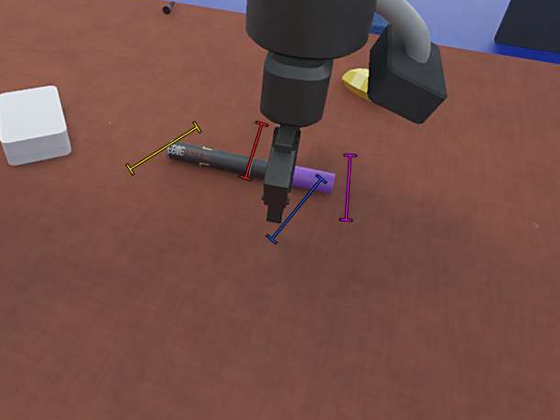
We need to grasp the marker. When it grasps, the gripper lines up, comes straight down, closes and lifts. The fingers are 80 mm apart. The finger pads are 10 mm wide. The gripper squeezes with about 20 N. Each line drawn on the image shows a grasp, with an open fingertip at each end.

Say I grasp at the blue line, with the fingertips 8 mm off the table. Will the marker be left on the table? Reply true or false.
true
